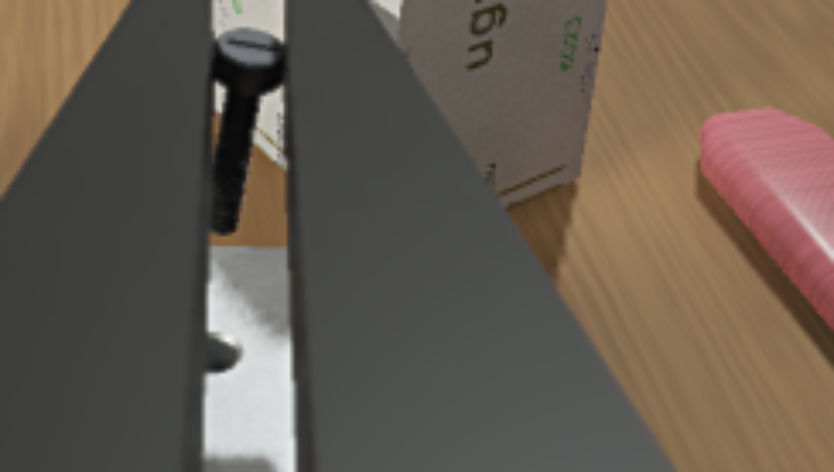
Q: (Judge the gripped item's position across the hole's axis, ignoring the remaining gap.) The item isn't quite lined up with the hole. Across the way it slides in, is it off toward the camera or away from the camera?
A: away
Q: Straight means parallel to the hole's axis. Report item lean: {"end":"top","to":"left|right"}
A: {"end":"top","to":"right"}
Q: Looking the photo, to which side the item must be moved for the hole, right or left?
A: Left
